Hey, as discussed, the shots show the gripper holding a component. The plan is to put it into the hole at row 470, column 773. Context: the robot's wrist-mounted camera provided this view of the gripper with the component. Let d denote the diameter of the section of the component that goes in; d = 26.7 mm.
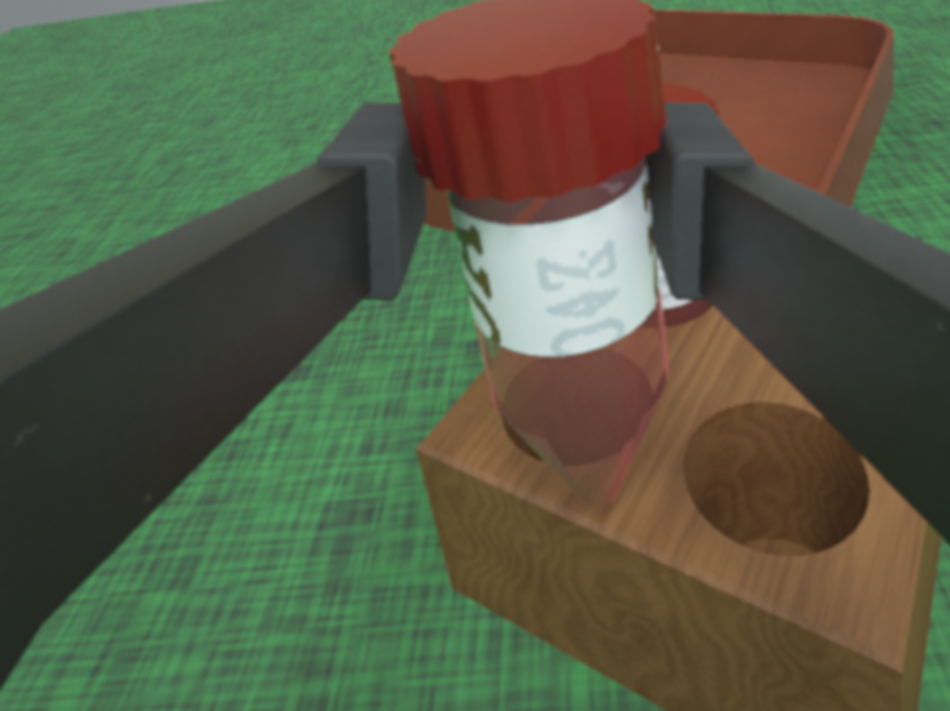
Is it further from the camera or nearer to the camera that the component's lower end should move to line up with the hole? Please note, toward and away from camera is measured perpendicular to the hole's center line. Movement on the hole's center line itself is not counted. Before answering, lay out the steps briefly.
Lower end at [598, 488], hole at [773, 470]
Gap along the axis ≈ 5.9 mm
Pushed straight in, it lands at [602, 515]
Its miss has a component of 40.1 px nearer to the camera
Scale that way ≈ 5.5 px/mm
Offset = 40.1 / 5.5 = 7.3 mm
Answer: further
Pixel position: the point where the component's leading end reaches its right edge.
[619, 487]
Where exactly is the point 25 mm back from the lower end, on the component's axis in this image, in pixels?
[577, 361]
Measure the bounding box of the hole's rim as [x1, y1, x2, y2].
[683, 402, 869, 556]
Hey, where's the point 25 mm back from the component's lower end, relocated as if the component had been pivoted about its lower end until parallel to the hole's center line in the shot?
[577, 361]
